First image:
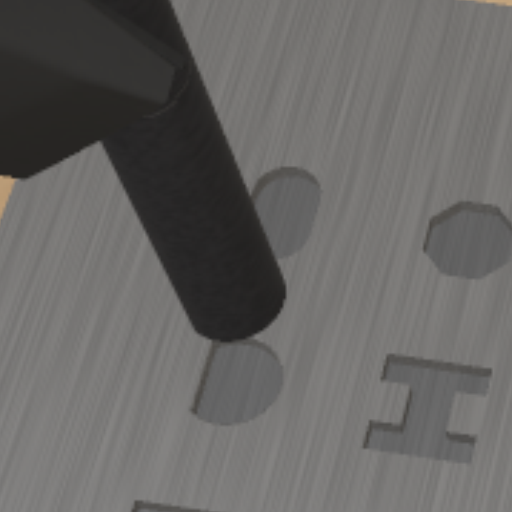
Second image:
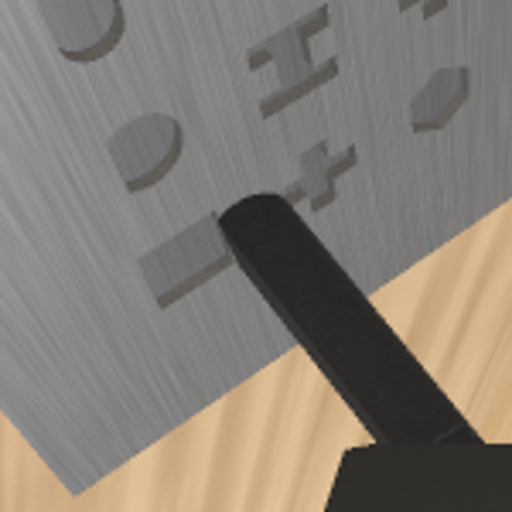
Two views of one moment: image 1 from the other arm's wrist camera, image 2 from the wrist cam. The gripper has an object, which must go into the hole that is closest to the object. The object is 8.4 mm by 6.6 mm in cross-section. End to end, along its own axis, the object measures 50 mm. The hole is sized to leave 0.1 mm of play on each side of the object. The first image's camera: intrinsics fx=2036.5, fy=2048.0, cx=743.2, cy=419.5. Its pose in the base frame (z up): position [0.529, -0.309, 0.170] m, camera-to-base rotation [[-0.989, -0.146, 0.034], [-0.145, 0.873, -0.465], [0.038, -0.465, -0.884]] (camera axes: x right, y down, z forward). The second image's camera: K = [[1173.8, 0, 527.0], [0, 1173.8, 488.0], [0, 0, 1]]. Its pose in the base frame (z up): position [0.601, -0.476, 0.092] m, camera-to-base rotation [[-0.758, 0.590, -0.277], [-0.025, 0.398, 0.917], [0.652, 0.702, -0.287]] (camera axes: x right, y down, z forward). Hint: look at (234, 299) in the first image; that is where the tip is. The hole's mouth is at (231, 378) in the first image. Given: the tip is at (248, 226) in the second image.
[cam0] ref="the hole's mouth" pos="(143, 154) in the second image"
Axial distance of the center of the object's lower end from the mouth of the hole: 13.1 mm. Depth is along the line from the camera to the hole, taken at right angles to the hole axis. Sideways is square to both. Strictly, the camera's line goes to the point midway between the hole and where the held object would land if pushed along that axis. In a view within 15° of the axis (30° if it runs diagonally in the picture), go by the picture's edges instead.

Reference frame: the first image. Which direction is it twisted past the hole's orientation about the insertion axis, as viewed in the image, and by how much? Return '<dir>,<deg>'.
counterclockwise,4
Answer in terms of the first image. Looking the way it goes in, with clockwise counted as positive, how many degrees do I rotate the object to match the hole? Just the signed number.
+4
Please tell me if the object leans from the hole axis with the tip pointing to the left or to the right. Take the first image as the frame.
Right
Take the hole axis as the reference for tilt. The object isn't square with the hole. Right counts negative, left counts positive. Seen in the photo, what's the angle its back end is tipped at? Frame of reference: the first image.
3°
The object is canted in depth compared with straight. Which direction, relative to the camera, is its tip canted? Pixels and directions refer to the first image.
Toward the camera
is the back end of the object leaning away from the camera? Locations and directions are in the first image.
yes
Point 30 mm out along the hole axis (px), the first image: (155, 179)
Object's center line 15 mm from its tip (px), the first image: (185, 191)
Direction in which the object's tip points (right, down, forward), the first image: [0.02, 0.48, 0.88]
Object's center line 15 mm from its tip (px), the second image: (340, 343)
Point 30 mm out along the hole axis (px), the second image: (338, 372)
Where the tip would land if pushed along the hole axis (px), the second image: (165, 136)
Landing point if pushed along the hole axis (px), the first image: (262, 378)
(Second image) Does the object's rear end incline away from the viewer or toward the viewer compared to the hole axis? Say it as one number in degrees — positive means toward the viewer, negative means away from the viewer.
+1
